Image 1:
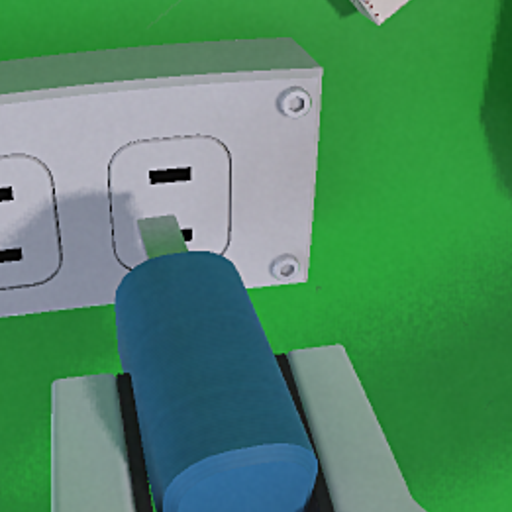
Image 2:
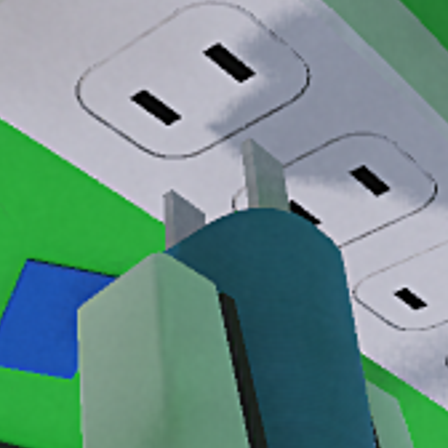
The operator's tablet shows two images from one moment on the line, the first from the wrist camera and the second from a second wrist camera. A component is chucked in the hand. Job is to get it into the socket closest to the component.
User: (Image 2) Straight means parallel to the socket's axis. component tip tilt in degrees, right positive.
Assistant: -3
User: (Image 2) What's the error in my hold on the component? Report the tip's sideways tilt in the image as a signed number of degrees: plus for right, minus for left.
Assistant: -3°
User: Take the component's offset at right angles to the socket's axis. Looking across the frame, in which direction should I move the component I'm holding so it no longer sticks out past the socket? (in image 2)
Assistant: To the left.
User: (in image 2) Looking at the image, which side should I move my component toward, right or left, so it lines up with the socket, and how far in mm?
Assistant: Left, 3.7 mm
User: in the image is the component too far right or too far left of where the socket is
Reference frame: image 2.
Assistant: too far right
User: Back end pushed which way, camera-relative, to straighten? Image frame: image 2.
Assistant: Away from the camera.
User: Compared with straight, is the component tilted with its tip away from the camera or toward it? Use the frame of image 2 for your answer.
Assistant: It's tilted with its tip away from the camera.
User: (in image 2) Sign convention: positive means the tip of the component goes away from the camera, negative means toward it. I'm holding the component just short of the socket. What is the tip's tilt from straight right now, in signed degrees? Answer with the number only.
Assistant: 6
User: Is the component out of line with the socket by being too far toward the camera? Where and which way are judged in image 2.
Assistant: No
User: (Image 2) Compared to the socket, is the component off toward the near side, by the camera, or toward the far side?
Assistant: Toward the far side, 3.2 mm.
